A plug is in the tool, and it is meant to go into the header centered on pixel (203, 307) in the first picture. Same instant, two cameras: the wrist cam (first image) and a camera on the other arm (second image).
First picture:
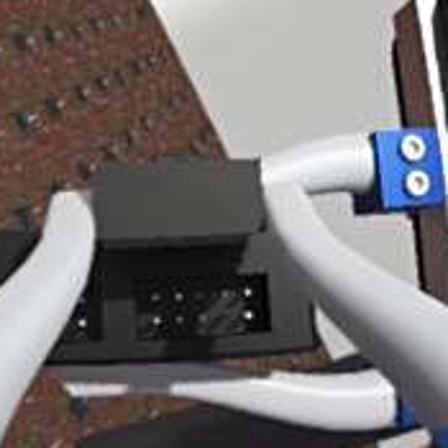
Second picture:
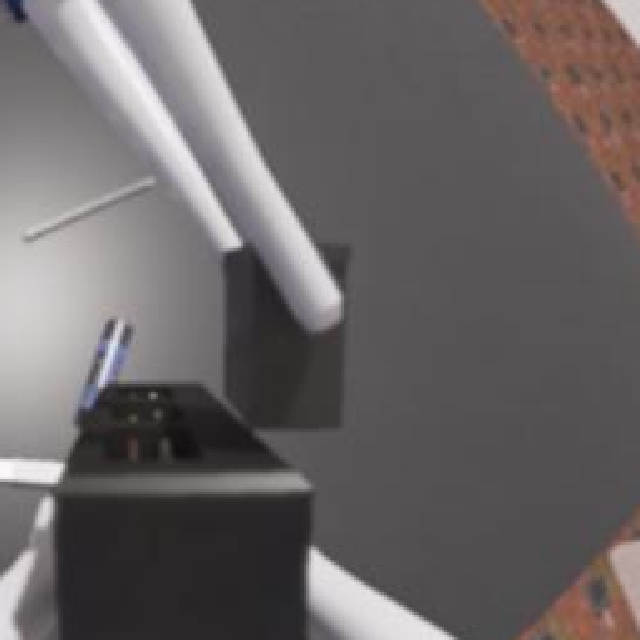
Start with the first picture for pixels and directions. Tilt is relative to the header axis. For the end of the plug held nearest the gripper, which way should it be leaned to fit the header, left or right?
left
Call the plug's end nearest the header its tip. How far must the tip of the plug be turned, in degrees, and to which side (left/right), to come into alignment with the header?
3 degrees, right
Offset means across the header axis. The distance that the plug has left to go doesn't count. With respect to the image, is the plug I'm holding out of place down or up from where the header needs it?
up
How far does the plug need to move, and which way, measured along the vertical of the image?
16 mm toward the bottom
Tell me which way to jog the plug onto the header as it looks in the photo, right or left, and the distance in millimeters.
Right, 6 millimeters
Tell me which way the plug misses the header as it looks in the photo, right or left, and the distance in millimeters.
Left, 6 millimeters
